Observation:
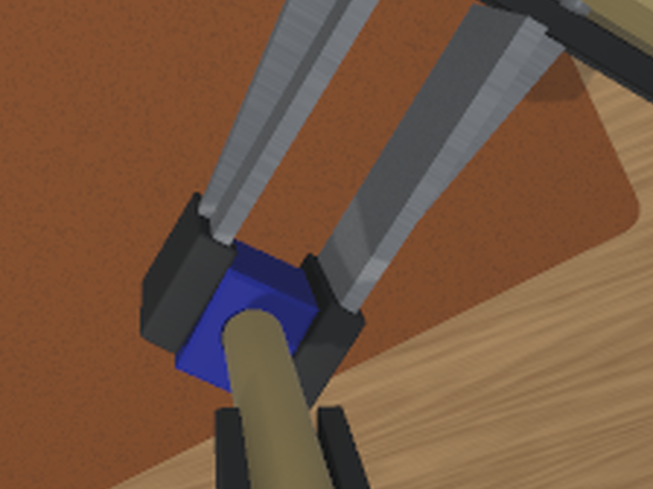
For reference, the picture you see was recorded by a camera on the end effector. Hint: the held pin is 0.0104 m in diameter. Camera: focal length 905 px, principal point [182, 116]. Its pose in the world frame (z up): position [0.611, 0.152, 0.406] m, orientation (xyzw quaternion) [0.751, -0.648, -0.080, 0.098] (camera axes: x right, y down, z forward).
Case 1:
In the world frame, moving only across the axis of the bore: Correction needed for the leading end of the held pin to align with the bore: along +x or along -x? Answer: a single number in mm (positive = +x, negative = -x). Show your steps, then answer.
Move right ≈ -0.5 mm, along [0.35, -0.94, -0.02]
Move farther from the camera ≈ 2.5 mm, along [-0.94, -0.35, 0.04]
x: -0.5 × 0.35 + 2.5 × -0.94 = -2.5 mm
So: -2.5
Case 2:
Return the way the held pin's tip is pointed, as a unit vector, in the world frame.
[-0.04, 0.02, -1.00]
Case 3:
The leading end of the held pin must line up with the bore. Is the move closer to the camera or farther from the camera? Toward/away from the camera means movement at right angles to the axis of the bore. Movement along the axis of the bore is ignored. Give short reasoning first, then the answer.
Tip at [253, 337], bore at [250, 336]
Gap along the axis ≈ 5.9 mm
Pushed straight in, it lands at [250, 322]
Its miss has a component of 13.1 px closer to the camera
Scale that way ≈ 5.22 px/mm
Offset = 13.1 / 5.22 = 2.5 mm
So: Farther
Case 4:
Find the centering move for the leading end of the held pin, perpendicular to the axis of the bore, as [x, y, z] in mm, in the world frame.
[-2.5, -0.4, 0.1]
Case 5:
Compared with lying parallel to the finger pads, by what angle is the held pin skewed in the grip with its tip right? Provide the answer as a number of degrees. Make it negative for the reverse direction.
-1
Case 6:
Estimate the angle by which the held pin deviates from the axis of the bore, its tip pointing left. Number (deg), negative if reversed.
1
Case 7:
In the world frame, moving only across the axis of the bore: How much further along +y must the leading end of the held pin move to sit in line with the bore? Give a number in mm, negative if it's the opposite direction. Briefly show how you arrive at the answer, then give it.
Move right ≈ -0.5 mm, along [0.35, -0.94, -0.02]
Move farther from the camera ≈ 2.5 mm, along [-0.94, -0.35, 0.04]
y: -0.5 × -0.94 + 2.5 × -0.35 = -0.4 mm
So: -0.4
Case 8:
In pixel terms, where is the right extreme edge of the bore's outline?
[279, 330]
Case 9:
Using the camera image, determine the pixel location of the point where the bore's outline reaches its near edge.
[244, 308]
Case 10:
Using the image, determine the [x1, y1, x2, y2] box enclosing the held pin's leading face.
[222, 309, 283, 365]
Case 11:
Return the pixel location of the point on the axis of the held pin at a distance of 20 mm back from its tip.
[268, 398]
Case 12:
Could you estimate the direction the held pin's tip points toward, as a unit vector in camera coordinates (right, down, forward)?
[-0.03, -0.21, 0.98]
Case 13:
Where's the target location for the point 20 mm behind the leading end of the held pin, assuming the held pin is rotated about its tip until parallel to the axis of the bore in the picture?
[266, 398]
